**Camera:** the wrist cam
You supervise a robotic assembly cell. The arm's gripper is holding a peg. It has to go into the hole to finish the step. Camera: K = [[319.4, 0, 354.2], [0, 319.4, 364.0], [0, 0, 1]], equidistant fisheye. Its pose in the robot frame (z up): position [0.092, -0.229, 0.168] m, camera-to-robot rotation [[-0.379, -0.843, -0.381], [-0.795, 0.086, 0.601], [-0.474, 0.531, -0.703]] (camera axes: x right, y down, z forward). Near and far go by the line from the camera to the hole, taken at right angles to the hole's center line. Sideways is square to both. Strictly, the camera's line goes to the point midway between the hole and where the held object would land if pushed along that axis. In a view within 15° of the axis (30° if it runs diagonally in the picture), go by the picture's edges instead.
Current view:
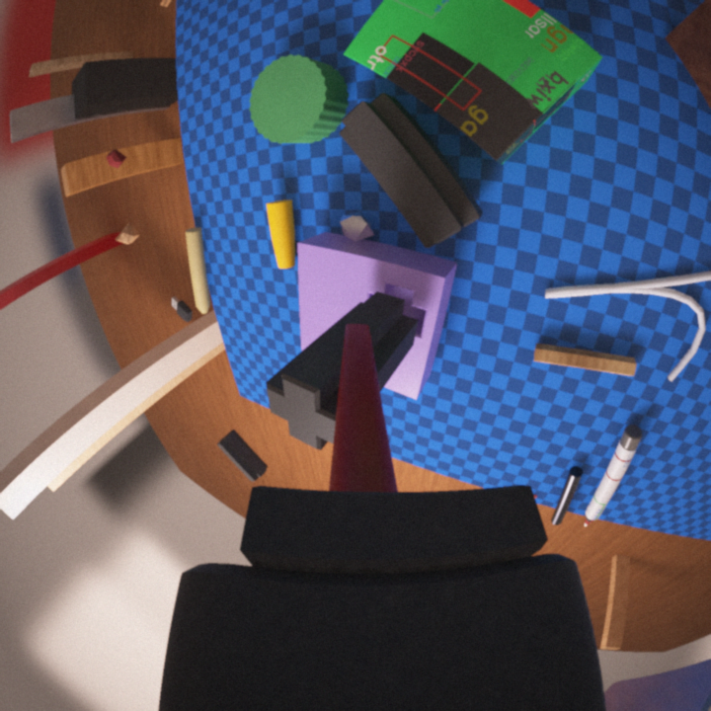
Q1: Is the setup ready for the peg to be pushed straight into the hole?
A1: Yes. It's lined up and straight, so guide it straight in.

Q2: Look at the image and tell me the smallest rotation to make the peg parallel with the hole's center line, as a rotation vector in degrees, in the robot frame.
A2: [0, 0, 0]

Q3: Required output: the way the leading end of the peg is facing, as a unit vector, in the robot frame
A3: [0.00, 0.00, -1.00]

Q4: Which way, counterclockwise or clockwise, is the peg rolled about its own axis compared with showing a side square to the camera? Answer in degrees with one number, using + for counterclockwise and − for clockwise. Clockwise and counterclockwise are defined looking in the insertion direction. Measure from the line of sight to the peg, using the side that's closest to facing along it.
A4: 29.6
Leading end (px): (388,322)
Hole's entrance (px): (394,314)
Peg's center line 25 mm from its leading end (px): (365,346)
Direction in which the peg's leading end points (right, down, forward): [0.47, -0.53, 0.70]
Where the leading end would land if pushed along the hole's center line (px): (394,314)
